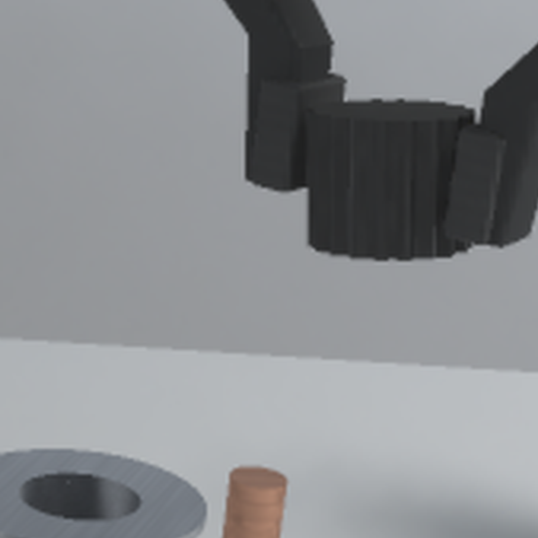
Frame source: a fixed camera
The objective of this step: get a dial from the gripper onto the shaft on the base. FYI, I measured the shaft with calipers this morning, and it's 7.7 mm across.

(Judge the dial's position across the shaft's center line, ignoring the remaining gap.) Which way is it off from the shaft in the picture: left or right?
Right
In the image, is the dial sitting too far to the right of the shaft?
Yes
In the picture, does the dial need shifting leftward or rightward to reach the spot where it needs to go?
It needs shifting leftward.
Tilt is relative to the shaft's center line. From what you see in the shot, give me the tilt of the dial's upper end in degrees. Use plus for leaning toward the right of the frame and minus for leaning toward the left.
-8°
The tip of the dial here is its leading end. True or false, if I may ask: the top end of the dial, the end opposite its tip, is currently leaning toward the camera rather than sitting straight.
False
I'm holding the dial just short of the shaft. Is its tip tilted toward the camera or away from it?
Toward the camera.
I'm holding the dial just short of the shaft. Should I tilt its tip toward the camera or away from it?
Away from the camera.
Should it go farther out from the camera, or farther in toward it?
Farther in toward the camera, 19.4 mm.
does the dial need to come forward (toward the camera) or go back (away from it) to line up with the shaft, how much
forward, 19.4 mm
